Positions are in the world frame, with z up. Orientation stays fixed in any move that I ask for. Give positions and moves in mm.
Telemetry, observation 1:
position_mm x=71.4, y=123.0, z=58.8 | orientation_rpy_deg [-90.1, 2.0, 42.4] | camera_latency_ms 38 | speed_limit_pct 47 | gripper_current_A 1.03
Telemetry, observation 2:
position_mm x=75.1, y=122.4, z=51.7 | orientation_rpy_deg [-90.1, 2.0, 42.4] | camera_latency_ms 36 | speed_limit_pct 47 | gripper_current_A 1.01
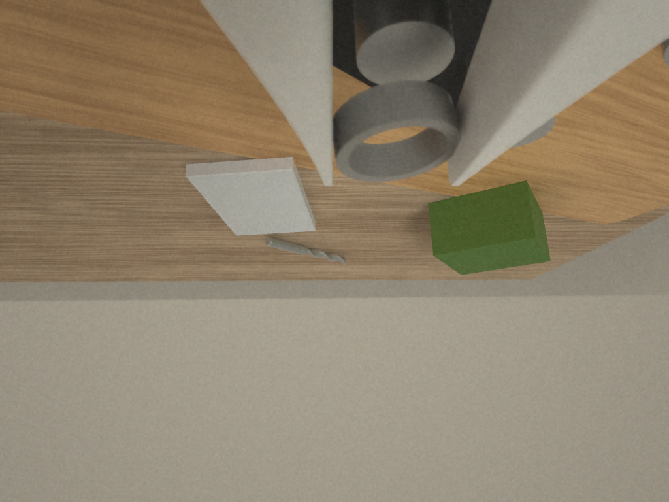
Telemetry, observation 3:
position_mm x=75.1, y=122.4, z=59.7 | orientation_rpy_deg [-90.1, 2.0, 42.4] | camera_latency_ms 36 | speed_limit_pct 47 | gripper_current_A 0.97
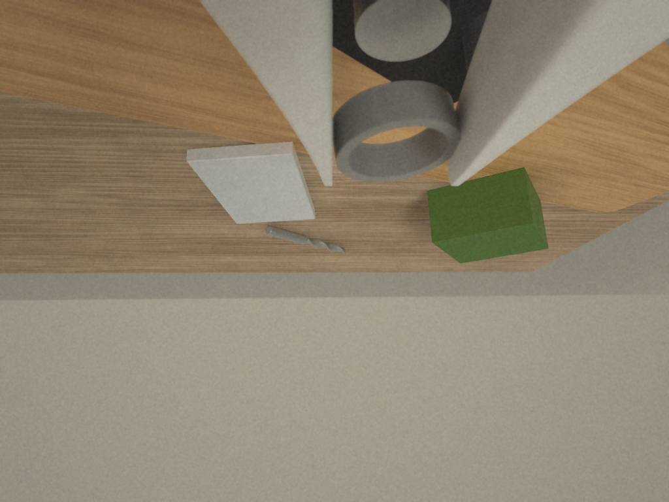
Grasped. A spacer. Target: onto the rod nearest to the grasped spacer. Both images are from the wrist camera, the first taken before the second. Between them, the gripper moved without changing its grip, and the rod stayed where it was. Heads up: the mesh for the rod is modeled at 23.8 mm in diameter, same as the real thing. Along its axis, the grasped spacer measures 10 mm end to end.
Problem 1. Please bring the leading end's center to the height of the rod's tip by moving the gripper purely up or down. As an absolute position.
x=75.1, y=122.4, z=38.8

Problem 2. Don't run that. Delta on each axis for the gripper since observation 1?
x=3.7, y=-0.6, z=0.9

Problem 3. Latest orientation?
[-90.1, 2.0, 42.4]
